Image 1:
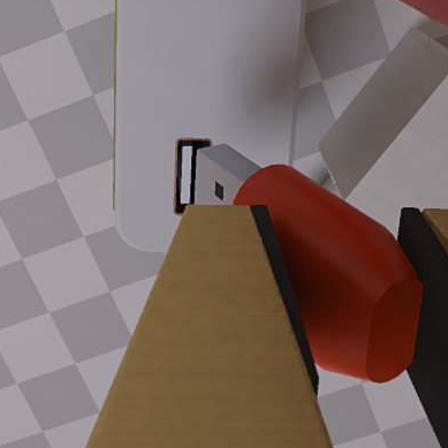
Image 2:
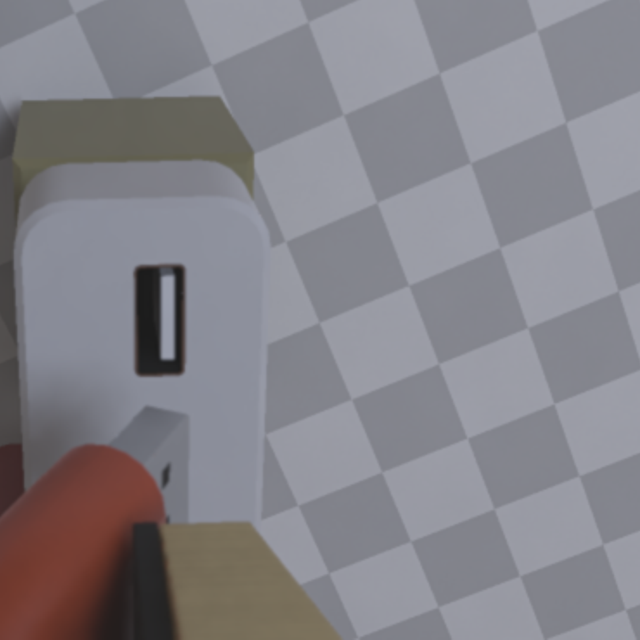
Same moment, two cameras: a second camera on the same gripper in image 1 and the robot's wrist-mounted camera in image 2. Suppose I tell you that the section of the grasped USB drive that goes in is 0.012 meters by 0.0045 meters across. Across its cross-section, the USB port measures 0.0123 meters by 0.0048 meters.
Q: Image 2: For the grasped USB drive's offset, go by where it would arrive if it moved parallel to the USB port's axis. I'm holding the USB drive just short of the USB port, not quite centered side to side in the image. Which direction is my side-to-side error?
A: Leftward.
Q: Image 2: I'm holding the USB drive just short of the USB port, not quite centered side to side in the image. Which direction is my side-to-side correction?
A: Rightward.
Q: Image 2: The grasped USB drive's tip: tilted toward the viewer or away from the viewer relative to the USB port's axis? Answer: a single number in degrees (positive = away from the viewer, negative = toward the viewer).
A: 6
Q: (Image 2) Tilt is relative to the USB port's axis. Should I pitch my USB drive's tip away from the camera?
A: No.
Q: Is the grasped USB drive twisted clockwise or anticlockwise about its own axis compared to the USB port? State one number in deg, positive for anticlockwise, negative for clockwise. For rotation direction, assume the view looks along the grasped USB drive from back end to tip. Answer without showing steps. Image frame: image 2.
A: 0
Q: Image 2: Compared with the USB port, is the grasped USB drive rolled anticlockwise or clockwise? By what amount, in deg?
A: 0°
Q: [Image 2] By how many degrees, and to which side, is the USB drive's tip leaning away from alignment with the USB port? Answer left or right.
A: 28 degrees, right
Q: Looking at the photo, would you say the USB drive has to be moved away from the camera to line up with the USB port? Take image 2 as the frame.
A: No
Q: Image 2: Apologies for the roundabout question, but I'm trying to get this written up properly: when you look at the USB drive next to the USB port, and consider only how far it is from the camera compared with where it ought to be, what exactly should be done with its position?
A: Move it closer to the camera
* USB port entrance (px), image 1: [192, 177]
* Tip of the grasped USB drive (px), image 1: [208, 187]
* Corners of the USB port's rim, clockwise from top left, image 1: [177, 139], [210, 140], [206, 214], [175, 213]
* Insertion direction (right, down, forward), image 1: [0.01, -0.32, 0.95]
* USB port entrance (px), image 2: [159, 321]
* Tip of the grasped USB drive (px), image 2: [167, 466]
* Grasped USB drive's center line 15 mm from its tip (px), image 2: [95, 553]
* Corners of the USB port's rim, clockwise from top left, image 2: [136, 267], [183, 266], [182, 373], [137, 374]
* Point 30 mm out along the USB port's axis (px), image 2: [190, 474]
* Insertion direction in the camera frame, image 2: [-0.03, -0.33, 0.94]
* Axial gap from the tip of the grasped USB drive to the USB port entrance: 17.2 mm
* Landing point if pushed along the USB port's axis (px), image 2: [153, 380]
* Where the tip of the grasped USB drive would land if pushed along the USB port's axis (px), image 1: [199, 134]
